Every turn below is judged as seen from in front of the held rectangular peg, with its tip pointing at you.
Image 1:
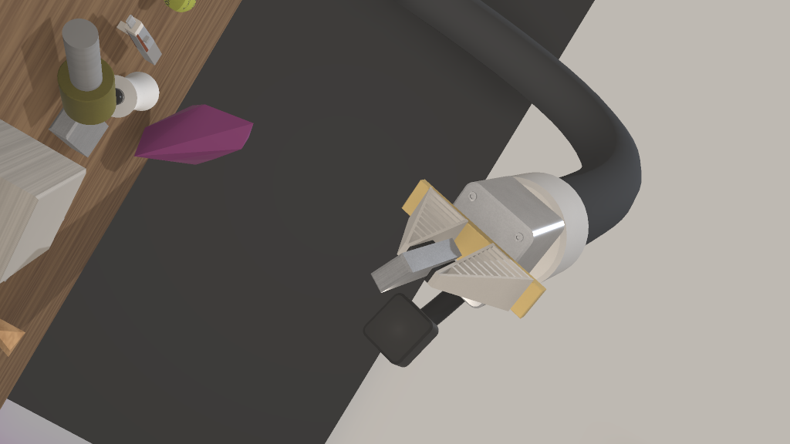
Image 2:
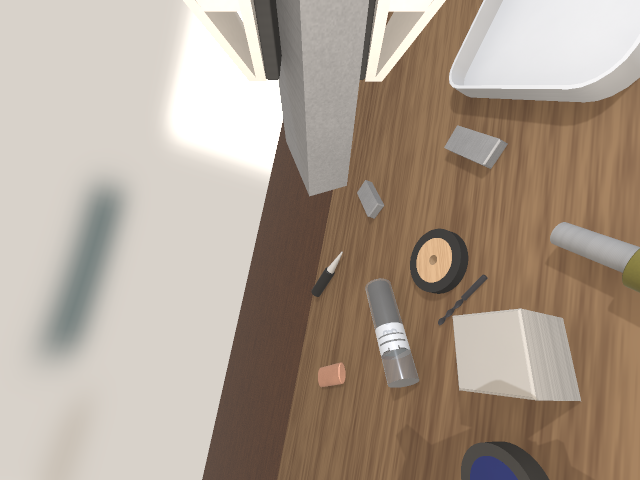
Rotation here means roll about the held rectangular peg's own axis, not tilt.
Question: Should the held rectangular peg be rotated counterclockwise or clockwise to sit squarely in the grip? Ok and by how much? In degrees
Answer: 20 degrees counterclockwise

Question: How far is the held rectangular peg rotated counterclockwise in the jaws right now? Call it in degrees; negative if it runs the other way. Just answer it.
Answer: -20
